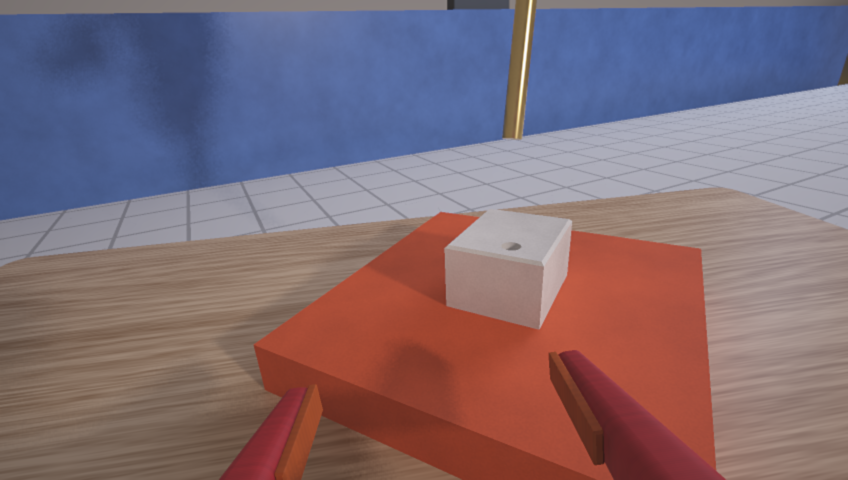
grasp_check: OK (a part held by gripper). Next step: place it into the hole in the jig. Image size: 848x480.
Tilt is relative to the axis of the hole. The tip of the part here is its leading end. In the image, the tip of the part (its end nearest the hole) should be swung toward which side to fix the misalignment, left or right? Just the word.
right

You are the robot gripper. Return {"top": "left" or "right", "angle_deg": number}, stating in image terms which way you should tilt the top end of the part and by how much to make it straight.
{"top": "left", "angle_deg": 4}

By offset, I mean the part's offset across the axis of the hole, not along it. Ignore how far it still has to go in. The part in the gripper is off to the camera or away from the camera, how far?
Away from the camera, 4.6 mm.

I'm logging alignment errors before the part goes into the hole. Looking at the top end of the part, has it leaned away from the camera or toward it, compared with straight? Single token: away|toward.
away
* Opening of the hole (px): (511, 246)
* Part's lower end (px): (511, 138)
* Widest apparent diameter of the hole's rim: 20 px
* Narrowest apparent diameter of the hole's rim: 8 px
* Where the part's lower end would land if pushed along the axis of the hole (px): (508, 241)
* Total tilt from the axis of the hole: 16 degrees
